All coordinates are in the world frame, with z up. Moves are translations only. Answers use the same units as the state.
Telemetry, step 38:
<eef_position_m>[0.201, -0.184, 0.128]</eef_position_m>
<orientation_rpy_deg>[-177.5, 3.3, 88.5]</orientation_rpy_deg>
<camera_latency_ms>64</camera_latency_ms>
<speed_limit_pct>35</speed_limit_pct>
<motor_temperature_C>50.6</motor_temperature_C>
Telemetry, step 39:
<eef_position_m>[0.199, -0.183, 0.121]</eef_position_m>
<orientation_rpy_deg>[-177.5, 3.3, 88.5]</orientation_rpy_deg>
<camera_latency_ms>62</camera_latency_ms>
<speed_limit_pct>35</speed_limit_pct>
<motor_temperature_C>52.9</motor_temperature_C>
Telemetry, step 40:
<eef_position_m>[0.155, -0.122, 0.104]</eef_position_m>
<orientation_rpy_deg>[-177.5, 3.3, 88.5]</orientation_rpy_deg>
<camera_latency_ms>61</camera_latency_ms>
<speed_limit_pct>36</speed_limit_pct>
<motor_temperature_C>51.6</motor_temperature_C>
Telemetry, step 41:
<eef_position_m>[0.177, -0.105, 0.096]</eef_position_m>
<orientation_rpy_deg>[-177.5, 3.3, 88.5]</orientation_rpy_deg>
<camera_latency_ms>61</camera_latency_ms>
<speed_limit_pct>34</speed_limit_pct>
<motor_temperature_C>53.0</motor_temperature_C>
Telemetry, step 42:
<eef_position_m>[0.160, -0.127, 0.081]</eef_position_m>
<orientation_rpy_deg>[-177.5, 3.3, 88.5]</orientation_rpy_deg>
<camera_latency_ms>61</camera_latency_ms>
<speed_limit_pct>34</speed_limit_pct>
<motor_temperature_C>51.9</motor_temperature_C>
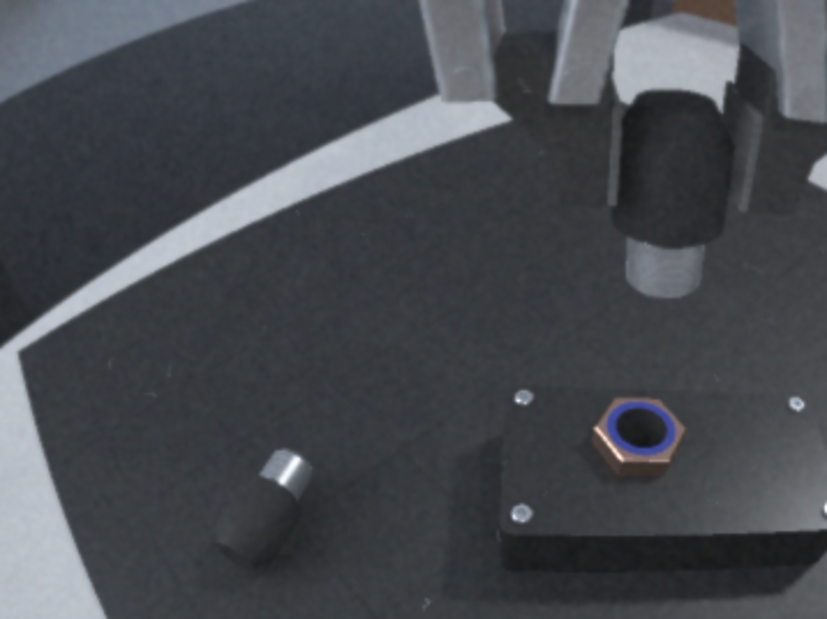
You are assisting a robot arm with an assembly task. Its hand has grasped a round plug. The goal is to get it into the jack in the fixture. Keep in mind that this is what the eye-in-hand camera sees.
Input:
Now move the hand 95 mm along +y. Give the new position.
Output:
[0.160, -0.032, 0.081]
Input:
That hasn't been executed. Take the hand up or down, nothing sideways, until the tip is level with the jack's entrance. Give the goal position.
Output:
[0.160, -0.127, 0.021]
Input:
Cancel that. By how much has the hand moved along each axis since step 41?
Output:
[-0.017, -0.022, -0.015]
